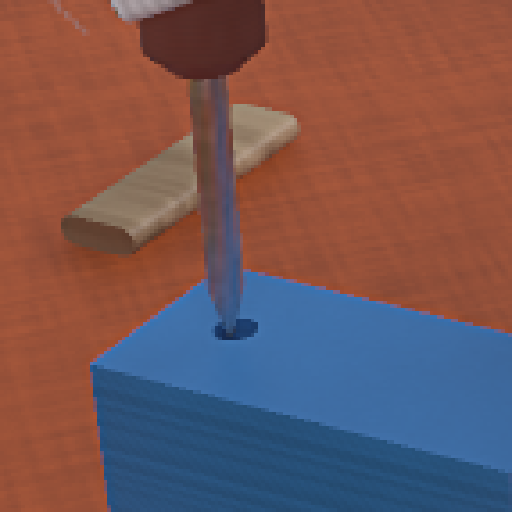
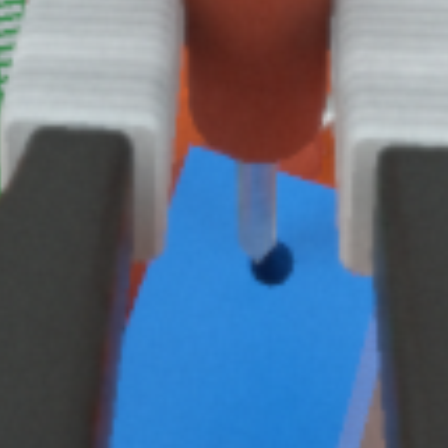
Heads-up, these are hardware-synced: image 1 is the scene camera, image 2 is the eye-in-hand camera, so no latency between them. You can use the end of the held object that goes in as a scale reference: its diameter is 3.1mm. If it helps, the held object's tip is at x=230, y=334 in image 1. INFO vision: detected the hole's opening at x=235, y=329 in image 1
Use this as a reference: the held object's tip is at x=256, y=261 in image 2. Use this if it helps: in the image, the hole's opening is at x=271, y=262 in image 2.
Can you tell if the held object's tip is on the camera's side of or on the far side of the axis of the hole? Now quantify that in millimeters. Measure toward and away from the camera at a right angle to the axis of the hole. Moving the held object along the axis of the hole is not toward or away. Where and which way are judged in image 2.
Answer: 0 mm
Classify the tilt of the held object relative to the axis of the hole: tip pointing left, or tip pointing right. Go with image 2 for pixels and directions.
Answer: left
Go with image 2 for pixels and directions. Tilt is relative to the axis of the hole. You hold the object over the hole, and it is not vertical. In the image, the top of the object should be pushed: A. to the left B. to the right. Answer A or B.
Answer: A
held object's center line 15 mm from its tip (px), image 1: x=215, y=173
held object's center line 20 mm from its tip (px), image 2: x=256, y=142
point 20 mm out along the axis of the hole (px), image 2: x=261, y=143
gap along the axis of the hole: 0 mm
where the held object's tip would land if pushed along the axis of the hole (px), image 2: x=256, y=261
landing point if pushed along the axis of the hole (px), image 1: x=230, y=336
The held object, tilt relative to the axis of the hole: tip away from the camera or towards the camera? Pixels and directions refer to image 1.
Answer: towards
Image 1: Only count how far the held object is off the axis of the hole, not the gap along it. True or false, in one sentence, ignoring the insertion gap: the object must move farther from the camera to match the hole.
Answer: True, it must move farther from the camera.
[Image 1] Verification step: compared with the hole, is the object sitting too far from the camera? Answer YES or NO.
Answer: NO
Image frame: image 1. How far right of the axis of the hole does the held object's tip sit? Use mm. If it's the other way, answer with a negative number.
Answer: 0
